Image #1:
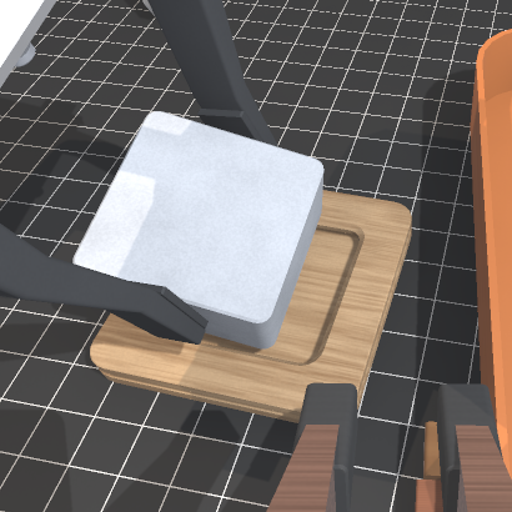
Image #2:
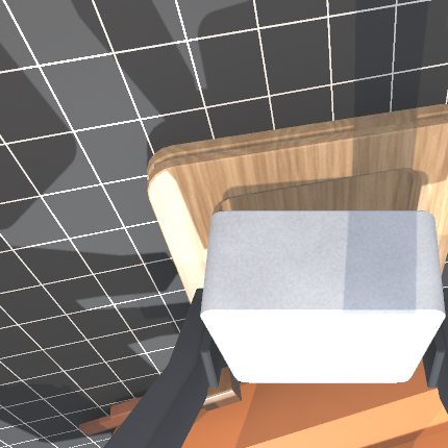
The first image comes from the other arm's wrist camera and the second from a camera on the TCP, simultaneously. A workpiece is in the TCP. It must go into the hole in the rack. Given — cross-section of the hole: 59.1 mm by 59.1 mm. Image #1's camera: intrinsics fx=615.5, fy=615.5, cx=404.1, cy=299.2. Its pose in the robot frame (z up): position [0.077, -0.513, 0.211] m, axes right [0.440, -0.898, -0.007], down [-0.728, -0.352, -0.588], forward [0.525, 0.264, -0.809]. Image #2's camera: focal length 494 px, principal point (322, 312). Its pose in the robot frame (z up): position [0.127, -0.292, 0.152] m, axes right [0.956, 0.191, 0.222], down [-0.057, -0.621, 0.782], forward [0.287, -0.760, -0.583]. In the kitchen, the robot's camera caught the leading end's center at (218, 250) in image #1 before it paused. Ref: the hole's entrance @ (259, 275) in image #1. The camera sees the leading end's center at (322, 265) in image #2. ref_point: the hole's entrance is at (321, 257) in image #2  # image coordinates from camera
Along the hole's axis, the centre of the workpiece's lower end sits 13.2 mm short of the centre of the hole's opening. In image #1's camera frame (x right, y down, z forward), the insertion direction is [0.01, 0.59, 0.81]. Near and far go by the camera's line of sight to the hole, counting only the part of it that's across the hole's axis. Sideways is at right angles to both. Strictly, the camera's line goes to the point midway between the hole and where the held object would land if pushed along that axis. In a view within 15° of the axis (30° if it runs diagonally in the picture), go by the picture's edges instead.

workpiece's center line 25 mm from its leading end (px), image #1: (207, 215)
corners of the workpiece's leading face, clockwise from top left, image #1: (169, 159), (321, 206), (270, 350), (102, 301)
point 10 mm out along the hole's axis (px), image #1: (253, 257)
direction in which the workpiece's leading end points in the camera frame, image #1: [-0.15, 0.35, 0.93]
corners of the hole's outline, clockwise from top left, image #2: (215, 204), (417, 170), (397, 295), (247, 325)
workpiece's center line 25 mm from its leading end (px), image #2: (322, 343)
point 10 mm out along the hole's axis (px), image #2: (328, 279)
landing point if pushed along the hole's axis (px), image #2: (313, 234)
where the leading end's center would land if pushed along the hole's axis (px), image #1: (227, 275)
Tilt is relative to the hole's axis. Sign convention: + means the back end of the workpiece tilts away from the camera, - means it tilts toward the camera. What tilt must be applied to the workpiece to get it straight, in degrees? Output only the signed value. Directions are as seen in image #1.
+18
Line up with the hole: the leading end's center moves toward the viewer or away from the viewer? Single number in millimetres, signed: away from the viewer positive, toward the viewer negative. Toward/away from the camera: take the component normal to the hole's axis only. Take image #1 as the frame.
-4.8
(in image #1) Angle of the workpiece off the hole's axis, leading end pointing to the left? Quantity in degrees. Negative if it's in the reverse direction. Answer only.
2
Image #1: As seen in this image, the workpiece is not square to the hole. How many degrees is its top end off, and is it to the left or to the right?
2 degrees, to the right
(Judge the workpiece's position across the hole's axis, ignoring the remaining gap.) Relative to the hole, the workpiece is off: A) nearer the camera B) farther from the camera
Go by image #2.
A
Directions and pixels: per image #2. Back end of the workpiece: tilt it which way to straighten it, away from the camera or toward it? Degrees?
Toward the camera, 10°
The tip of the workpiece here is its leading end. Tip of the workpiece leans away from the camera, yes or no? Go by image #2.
No
